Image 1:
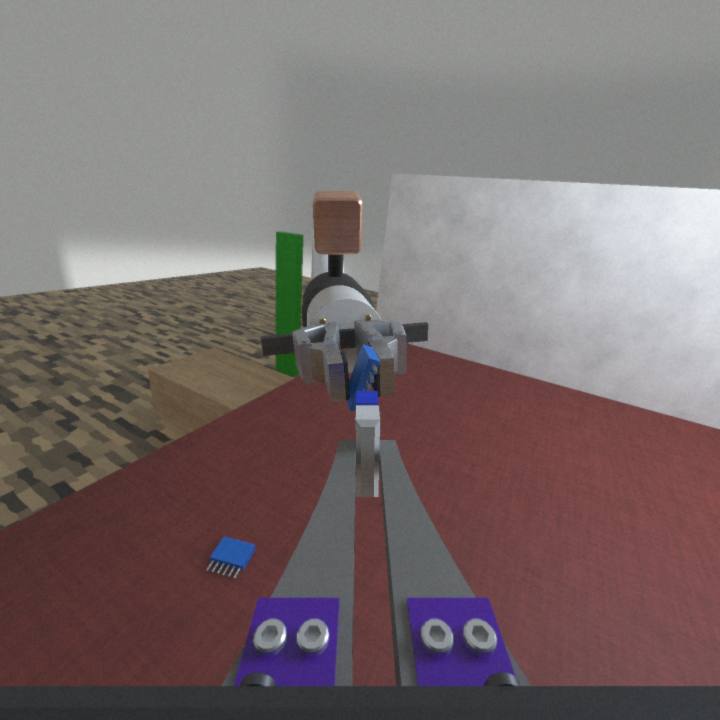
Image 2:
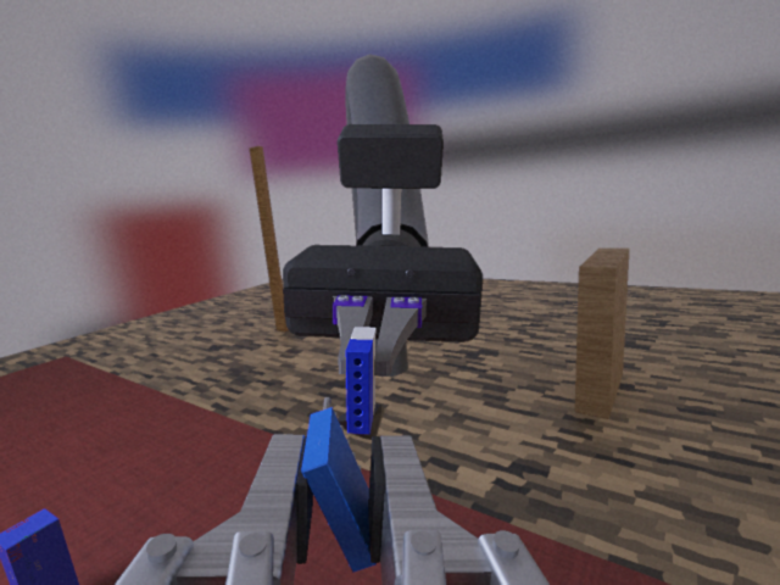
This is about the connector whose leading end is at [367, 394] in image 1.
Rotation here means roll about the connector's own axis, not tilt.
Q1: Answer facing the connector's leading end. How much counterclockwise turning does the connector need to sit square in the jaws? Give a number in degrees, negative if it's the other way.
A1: 23
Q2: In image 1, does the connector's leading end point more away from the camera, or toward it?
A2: toward
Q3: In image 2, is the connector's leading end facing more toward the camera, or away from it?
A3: away
